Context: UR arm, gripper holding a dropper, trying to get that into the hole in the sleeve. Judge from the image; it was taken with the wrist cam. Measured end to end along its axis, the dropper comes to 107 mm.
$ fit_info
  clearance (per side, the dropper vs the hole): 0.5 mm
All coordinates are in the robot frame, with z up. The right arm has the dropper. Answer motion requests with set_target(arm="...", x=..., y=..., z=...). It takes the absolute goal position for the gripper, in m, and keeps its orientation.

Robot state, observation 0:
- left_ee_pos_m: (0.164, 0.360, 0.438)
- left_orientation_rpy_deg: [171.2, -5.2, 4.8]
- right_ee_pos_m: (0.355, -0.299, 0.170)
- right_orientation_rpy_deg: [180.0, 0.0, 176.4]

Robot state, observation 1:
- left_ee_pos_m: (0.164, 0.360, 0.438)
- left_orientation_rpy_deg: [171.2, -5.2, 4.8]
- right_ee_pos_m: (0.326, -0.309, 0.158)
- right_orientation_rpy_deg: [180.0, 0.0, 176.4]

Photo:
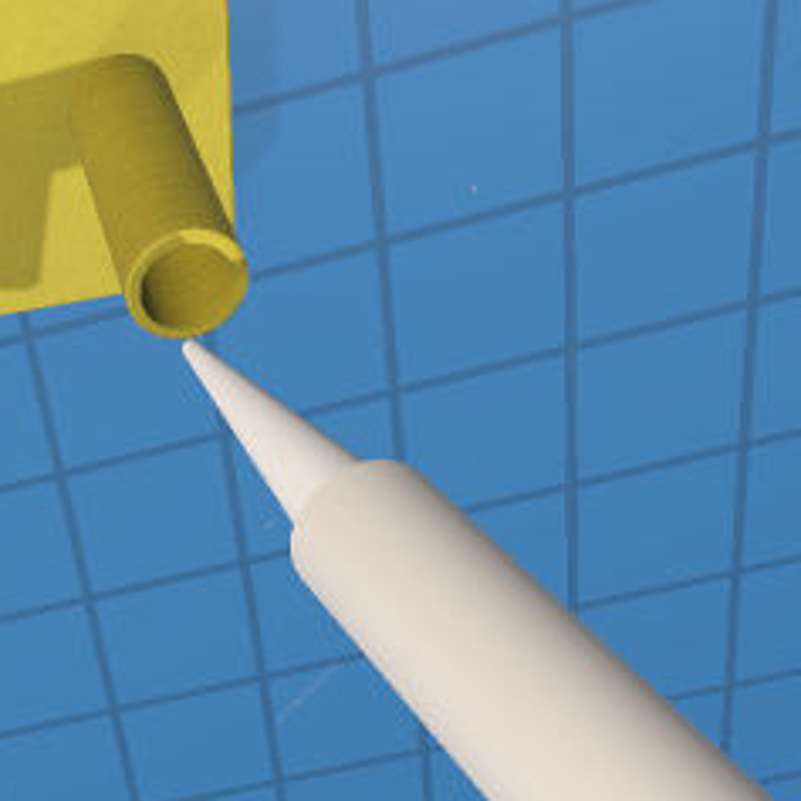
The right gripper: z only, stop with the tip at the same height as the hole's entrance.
set_target(arm="right", x=0.326, y=-0.309, z=0.154)
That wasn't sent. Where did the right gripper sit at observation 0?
(0.355, -0.299, 0.170)
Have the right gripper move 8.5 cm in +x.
set_target(arm="right", x=0.411, y=-0.309, z=0.158)
